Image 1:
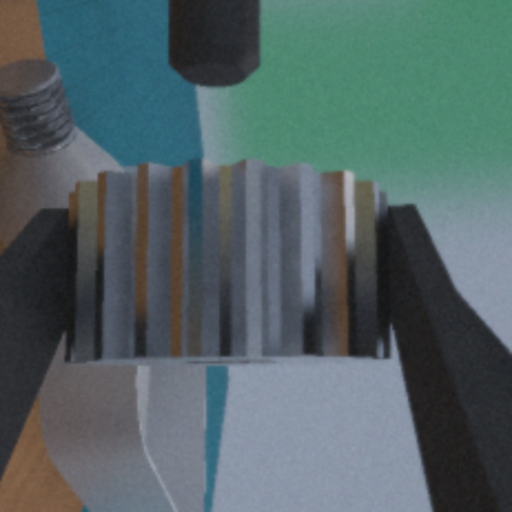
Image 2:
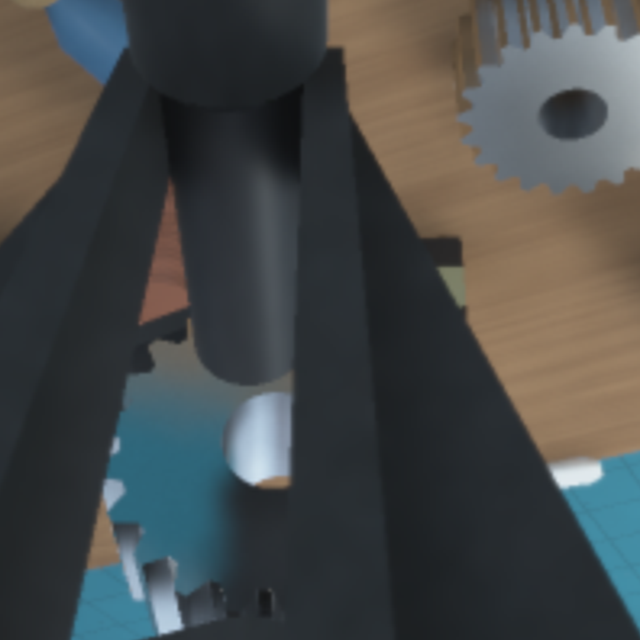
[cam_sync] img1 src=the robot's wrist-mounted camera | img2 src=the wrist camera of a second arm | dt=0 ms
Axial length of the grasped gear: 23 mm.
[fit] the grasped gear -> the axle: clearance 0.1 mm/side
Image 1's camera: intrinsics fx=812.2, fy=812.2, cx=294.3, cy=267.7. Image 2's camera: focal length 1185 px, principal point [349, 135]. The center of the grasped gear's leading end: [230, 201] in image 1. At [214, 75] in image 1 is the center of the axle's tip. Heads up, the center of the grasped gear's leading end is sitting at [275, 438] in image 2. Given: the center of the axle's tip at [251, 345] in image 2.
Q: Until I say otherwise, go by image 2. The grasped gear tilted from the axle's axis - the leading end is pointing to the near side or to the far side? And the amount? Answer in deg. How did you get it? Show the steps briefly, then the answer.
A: Leading end at [275, 438]
20 mm back along its center line: [279, 509]
If it were straight, that would be at [278, 509]
The difference has a component of 0.0 px to the far side
At about 6.6 px/mm, that's 0.0 / 6.6 = 0.0 mm
Its rear end leans asin(0.0 / 20) = 0° that way
Answer: 0°

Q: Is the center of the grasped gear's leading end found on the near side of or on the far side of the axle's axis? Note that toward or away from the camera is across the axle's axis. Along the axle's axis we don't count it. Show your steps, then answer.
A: Image 2: leading end at [275, 438], axle at [251, 345]
Image 1: leading end at [230, 201], axle at [214, 75]
Let g be the gap along the axis, d the offset away from image 2's camera, and s the offset to the right in image 2
s ≈ 2.1 mm
In image 2 it looks 12.1 mm out along the axis: 0.55 g - 0.83 d + 0.01 s = 12.1
In image 1 it looks 17.8 mm out along the axis: 0.93 g + 0.37 s = 17.8
Solving: g = 18.3 mm, d = -2.4 mm
Answer: Near side
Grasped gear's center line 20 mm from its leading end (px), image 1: [231, 338]
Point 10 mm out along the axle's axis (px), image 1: [214, 141]
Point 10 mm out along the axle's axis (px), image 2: [255, 390]
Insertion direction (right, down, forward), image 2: [0.02, -0.69, -0.72]
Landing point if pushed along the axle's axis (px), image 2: [270, 361]
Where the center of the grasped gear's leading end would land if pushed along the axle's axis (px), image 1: [230, 81]

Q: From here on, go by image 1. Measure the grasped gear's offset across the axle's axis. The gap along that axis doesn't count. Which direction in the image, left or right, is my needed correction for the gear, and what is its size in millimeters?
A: Left, 2.4 mm
